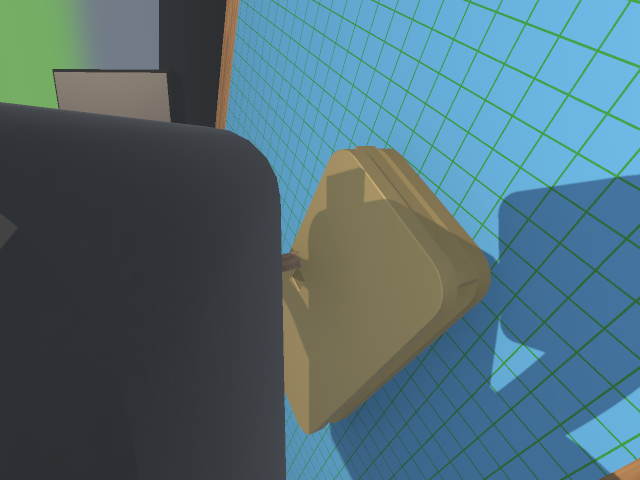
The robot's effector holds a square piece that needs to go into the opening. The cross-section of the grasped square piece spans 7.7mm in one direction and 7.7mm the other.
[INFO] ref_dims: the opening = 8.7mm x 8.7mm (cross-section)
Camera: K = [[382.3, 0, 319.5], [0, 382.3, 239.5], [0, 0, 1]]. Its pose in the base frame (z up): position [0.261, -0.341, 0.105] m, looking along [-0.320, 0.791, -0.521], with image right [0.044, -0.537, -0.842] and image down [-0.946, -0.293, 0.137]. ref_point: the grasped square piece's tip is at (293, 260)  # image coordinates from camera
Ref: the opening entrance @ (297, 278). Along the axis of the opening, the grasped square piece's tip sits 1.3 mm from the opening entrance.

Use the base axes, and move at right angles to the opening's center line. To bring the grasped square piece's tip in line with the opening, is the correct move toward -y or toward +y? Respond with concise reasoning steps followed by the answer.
Move toward the bottom of the picture ≈ 8.5 mm, along [-0.90, -0.44, 0.00]
Move further from the camera ≈ 1.9 mm, along [-0.44, 0.90, 0.00]
y: 8.5 × -0.44 + 1.9 × 0.9 = -2.0 mm
Answer: -y
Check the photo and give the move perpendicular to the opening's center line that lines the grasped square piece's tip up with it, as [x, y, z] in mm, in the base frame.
[-8.4, -2.1, 0.0]
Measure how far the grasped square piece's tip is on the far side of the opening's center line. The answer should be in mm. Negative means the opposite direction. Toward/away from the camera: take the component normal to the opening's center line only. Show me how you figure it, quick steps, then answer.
Tip at (293, 260), opening at (297, 278)
Gap along the axis ≈ 1.3 mm
Pushed straight in, it lands at (296, 260)
Its miss has a component of 1.8 px nearer to the camera
Scale that way ≈ 0.98 px/mm
Offset = 1.8 / 0.98 = 1.8 mm
Answer: -1.8
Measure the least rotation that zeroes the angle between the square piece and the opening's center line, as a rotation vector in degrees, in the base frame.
[-14, -5, 0]
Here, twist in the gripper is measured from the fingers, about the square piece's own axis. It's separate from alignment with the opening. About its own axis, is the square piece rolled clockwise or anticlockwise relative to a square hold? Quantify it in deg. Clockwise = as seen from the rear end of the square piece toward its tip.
Unclear from this view: probably between 6° anticlockwise and 34° anticlockwise. A closer look or another angle would help.
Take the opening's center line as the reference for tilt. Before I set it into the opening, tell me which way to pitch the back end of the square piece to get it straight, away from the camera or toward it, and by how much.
Away from the camera by 15°
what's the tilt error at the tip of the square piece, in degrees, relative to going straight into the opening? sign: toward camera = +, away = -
-15°
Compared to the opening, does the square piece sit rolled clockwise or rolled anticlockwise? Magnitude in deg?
Unclear from this view: probably between 51° clockwise and 22° clockwise. I'd look again from closer, or from another side.
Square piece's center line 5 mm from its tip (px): (285, 262)
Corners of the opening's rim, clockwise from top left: (296, 265), (304, 280), (298, 290), (291, 276)
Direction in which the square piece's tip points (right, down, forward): [0.68, -0.13, 0.72]
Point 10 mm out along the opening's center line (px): (278, 282)
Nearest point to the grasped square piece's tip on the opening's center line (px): (295, 278)
